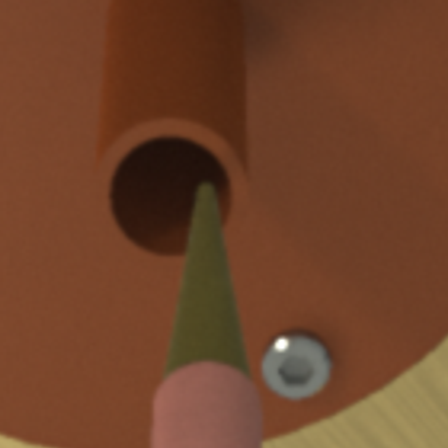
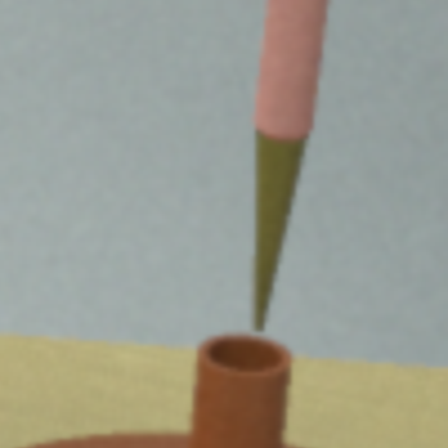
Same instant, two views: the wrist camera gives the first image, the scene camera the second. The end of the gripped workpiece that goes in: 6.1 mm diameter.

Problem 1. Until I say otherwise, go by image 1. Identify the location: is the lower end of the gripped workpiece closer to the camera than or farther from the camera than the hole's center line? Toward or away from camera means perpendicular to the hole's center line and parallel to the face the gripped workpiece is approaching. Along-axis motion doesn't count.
Closer
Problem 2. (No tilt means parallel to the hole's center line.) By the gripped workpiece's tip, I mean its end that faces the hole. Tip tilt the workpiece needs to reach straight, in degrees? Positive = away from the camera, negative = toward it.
+2°
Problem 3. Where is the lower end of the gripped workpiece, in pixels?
(206, 191)
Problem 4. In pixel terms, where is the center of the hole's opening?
(170, 197)
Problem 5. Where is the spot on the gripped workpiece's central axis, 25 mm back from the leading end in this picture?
(207, 396)
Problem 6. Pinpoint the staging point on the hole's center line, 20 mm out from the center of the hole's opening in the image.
(166, 346)
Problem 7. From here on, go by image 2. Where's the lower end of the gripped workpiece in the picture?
(258, 330)
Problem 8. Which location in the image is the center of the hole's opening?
(244, 354)
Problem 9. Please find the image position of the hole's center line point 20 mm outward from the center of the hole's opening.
(259, 199)
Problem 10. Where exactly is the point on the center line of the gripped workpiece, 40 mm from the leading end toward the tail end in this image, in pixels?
(296, 14)
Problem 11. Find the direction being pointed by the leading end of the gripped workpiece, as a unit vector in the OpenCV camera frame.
[-0.12, 0.81, 0.57]
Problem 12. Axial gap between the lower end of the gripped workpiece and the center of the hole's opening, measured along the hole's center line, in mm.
2 mm
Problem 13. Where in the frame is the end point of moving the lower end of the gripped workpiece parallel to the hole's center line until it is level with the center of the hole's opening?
(256, 346)
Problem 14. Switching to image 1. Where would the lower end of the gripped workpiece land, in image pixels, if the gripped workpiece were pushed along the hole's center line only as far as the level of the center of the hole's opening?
(206, 177)
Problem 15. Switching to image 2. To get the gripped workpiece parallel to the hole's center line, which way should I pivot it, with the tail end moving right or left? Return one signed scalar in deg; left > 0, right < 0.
1
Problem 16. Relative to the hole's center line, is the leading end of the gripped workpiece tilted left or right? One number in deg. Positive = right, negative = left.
-1
